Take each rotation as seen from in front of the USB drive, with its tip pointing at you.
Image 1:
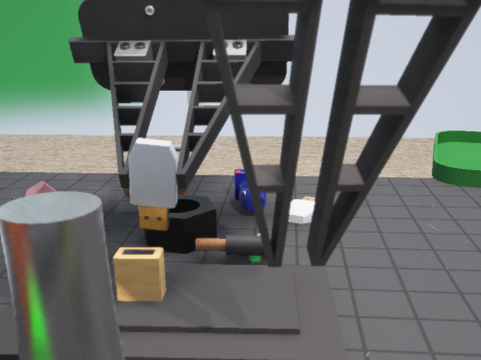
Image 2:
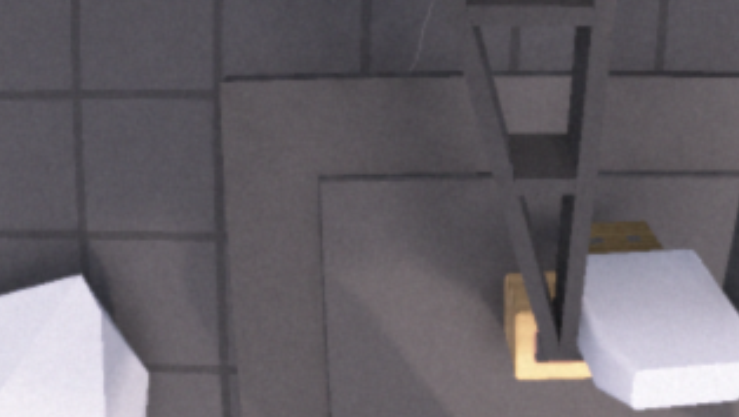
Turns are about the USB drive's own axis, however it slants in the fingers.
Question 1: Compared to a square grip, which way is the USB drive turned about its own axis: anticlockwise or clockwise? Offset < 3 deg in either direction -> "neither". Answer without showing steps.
neither
